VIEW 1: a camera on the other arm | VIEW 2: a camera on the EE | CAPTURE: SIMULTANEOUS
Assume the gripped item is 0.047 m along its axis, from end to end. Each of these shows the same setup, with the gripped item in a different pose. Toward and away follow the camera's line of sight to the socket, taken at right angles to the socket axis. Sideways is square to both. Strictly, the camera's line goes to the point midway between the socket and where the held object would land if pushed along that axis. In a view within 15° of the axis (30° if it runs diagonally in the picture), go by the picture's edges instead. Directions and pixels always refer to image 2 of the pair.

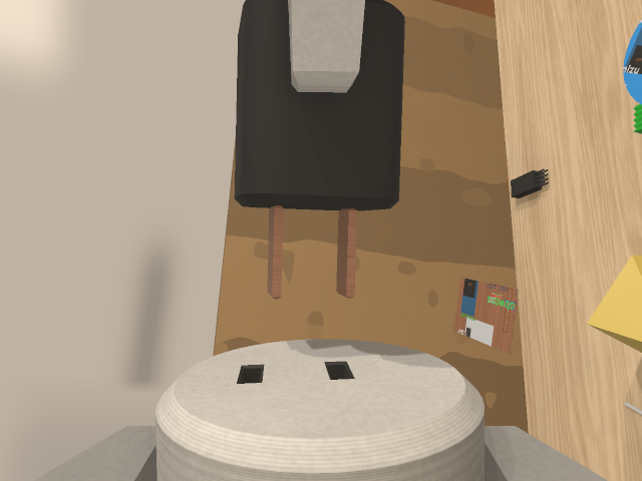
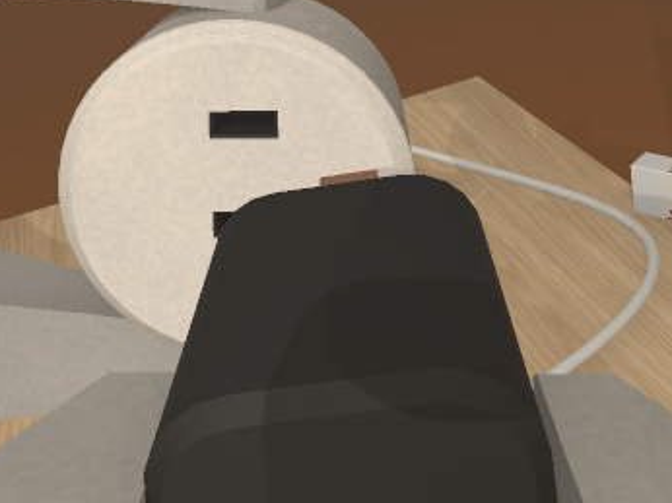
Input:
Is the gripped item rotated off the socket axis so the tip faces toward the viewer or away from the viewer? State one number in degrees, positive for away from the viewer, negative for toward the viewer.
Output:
-2.3
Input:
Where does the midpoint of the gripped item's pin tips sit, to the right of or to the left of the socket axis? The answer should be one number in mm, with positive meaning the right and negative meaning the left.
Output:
14
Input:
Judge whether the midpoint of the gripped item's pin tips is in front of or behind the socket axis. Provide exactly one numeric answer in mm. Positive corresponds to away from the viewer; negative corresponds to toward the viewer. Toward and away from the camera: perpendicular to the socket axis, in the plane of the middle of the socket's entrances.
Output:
1
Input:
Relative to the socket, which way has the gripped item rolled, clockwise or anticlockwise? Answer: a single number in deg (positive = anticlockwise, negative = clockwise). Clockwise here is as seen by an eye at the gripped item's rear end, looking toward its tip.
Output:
8.7
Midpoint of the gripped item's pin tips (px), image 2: (358, 230)
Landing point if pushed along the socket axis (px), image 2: (358, 200)

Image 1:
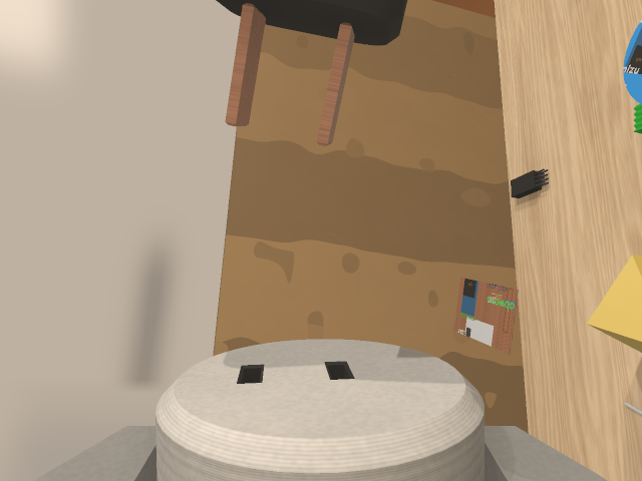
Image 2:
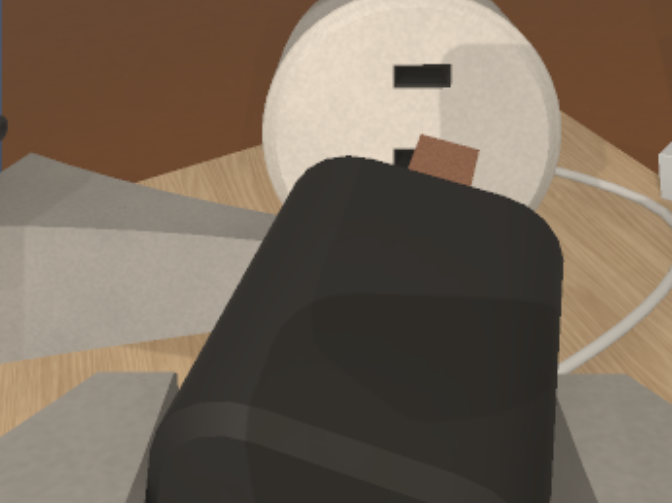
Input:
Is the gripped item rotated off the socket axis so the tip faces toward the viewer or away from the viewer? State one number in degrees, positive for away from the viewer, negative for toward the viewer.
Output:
-8.1
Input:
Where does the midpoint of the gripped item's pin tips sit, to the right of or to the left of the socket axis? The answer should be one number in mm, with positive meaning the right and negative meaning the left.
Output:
0
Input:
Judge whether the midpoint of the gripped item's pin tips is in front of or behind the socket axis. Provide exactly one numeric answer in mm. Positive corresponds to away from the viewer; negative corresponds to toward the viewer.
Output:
-2
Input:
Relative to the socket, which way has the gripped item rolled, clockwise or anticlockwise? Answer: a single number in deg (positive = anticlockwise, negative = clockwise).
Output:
-11.4
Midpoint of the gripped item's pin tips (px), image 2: (436, 195)
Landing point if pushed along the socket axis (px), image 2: (416, 107)

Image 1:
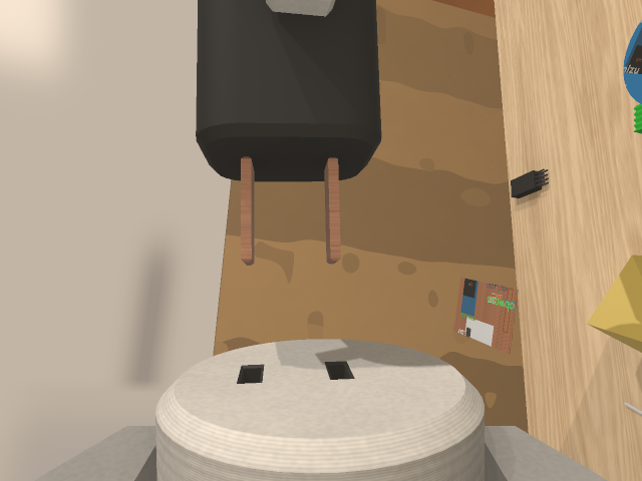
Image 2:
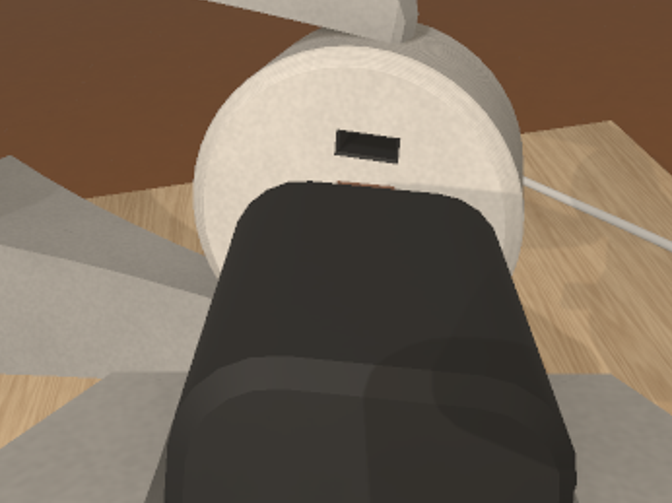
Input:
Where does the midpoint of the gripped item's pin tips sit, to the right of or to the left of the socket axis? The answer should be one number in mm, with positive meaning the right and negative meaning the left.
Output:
2
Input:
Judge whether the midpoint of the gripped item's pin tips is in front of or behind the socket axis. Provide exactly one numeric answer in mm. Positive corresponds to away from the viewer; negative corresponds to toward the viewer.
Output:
-1
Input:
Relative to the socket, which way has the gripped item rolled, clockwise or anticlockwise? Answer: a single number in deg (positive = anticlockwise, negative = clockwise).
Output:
-0.4
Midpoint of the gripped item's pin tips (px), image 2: (359, 242)
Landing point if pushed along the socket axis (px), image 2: (380, 194)
